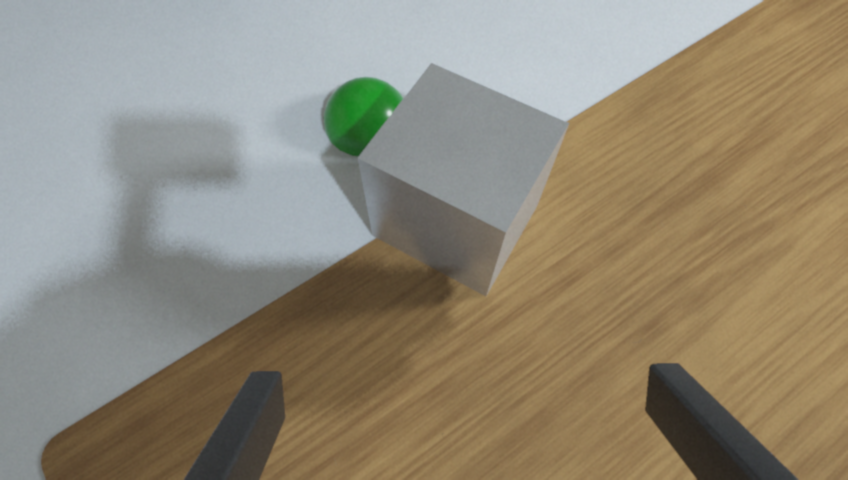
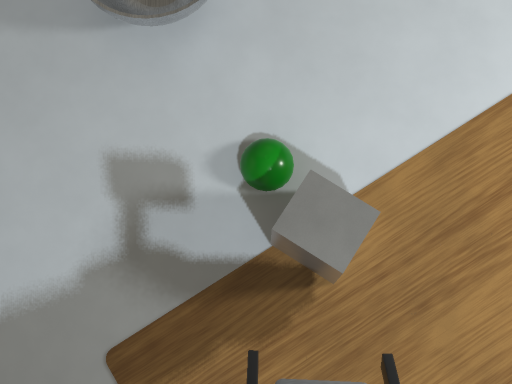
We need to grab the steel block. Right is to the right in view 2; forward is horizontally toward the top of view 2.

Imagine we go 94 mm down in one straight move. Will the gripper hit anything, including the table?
No.
